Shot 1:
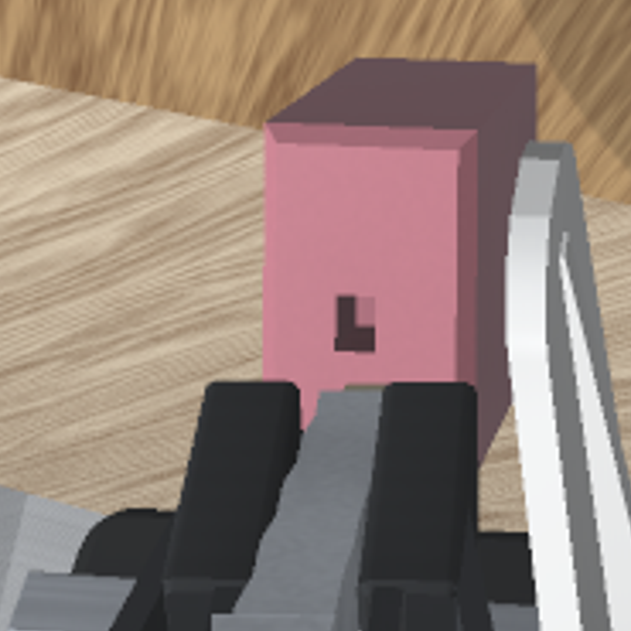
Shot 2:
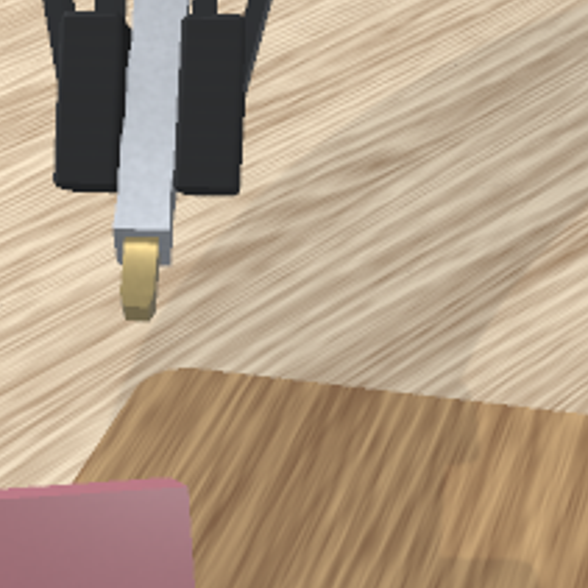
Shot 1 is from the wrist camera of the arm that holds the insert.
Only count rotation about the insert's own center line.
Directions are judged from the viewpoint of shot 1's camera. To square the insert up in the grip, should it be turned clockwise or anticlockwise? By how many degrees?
0°
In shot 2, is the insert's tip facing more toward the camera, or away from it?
Toward
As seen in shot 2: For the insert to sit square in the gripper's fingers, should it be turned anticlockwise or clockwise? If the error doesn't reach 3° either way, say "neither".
neither
